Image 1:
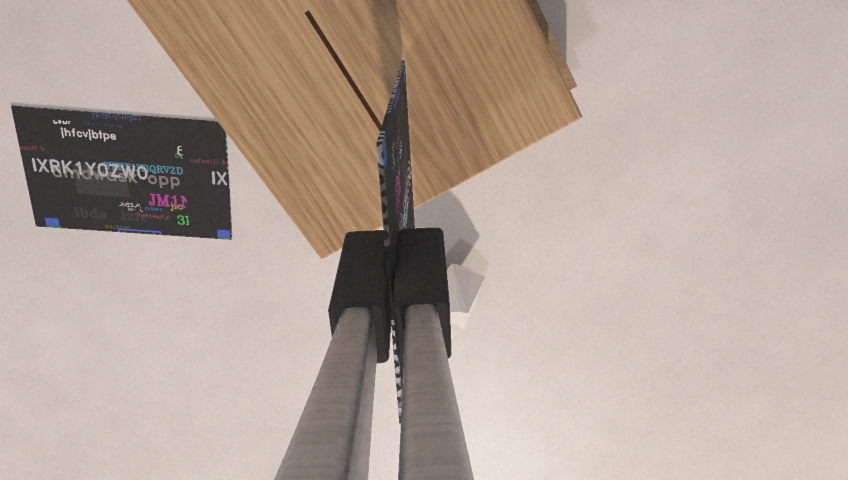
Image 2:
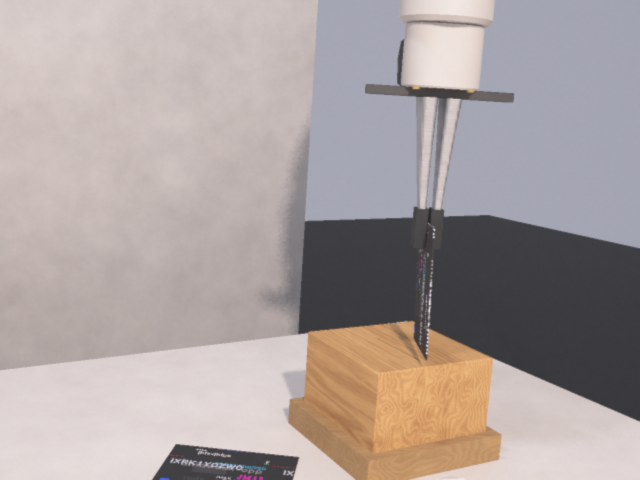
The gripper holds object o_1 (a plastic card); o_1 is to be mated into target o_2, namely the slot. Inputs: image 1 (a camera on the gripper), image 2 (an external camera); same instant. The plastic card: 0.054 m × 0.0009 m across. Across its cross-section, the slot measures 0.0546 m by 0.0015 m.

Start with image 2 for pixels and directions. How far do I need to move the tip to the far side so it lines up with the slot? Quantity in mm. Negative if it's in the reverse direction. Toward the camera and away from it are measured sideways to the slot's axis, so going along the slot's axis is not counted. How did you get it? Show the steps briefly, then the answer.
Image 2: tip at [419, 349], slot at [396, 348]
Image 1: tip at [409, 154], slot at [360, 96]
Let g be the gap along the axis, d the offset away from image 2's camera, and s the offset to the right in image 2
s ≈ 15.6 mm
In image 2 it looks 1.1 mm out along the axis: 0.95 g + 0.3 d = 1.1
In image 1 it looks 11.1 mm out along the axis: 0.25 g - 0.94 d - 0.23 s = 11.1
Solving: g = 5.6 mm, d = -14.1 mm
Final answer: 14.1

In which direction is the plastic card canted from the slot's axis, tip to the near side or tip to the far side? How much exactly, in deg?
2 deg to the near side

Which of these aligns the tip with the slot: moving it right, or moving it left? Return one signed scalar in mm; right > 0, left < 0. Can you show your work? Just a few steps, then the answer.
Tip at [419, 349], slot at [396, 348]
Gap along the axis ≈ 5.6 mm
Pushed straight in, it lands at [419, 357]
Its miss has a component of 22.9 px right
Scale that way ≈ 1.47 px/mm
Offset = 22.9 / 1.47 = 15.6 mm
Final answer: -15.6

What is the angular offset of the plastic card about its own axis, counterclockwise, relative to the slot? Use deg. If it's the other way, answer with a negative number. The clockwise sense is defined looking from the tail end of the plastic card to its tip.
-28

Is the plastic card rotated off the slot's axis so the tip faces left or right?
Right

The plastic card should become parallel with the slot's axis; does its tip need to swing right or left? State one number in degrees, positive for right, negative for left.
-2

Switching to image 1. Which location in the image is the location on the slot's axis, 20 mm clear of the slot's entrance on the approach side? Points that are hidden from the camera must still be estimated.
[354, 115]

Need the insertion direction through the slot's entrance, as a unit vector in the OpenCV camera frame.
[-0.01, -0.44, 0.90]

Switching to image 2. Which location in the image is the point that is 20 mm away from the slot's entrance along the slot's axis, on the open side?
[399, 320]

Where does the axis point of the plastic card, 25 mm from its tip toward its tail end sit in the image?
[422, 312]

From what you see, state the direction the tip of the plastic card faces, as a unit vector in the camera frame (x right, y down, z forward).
[-0.04, 0.99, 0.13]

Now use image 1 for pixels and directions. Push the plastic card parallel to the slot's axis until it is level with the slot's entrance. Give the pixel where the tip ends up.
[409, 148]

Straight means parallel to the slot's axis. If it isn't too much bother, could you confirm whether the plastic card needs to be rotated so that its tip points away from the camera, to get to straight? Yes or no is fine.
No

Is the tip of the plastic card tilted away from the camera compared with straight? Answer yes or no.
yes

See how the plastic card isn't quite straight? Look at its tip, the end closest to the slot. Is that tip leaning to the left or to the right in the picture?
Right

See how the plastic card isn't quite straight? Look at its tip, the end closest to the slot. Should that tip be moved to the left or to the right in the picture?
Left
